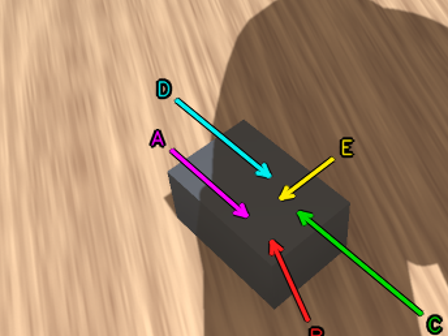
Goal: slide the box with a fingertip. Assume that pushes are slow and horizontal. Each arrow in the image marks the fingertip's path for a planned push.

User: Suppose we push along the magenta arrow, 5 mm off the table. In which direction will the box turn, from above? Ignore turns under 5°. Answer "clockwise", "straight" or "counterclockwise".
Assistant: straight
